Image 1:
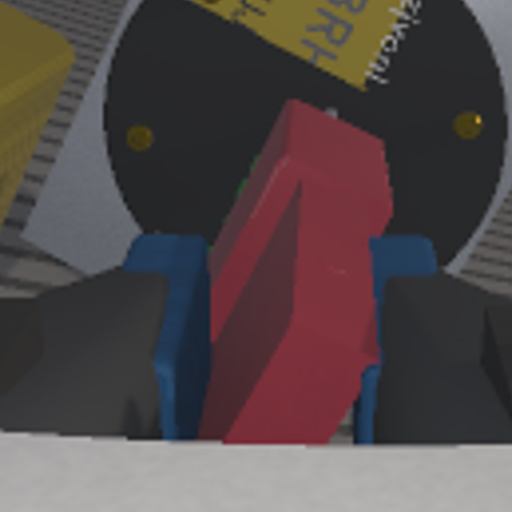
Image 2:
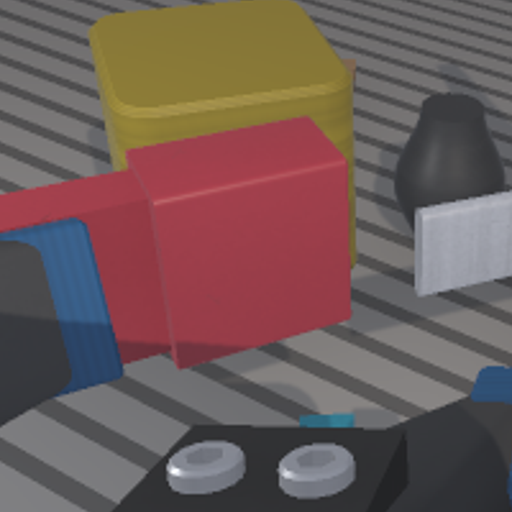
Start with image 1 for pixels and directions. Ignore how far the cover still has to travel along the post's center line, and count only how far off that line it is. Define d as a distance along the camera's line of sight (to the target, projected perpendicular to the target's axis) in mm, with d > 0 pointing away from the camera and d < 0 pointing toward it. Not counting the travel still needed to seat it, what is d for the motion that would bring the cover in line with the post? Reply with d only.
8.7

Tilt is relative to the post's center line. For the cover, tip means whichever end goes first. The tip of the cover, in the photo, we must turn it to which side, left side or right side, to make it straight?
right

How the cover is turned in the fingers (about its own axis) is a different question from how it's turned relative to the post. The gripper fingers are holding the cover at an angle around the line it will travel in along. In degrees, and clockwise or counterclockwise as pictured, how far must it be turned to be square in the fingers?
26.1 degrees, counterclockwise
